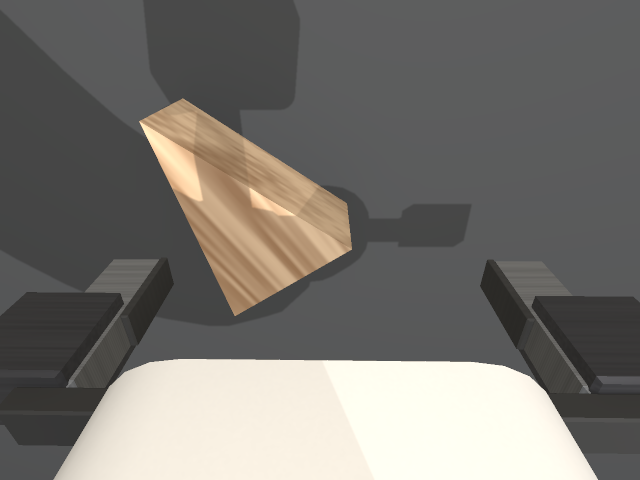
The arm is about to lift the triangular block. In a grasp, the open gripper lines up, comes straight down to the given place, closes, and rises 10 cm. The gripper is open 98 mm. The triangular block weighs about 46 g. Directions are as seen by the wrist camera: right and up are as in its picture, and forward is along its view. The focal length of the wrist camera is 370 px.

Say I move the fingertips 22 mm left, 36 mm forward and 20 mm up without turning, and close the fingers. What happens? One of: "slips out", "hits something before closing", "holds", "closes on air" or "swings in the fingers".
holds

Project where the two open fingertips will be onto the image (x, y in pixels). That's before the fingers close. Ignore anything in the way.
[152, 214] and [390, 215]

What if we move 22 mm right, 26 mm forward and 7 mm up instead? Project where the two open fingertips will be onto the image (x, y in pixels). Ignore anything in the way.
[254, 248] and [509, 249]

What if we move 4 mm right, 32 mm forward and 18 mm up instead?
[213, 218] and [458, 219]
